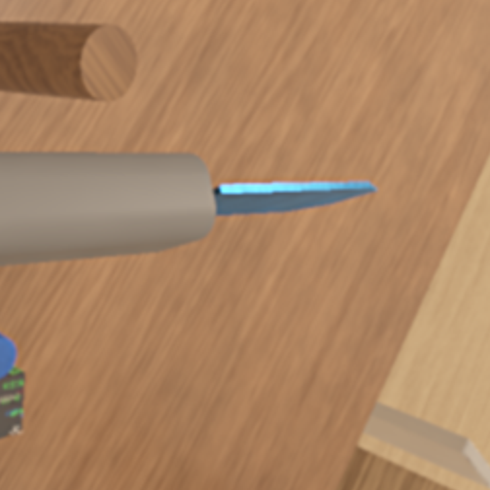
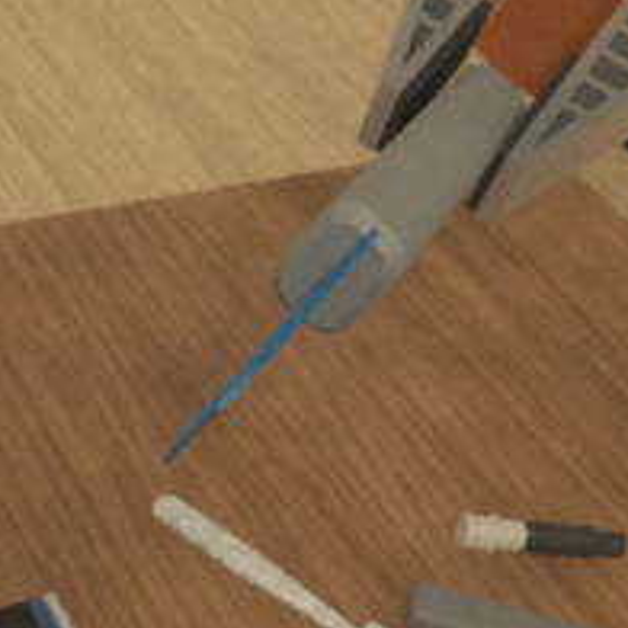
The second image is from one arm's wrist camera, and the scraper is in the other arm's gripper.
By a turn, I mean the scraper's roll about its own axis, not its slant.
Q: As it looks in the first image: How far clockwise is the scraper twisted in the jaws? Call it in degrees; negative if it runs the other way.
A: -14
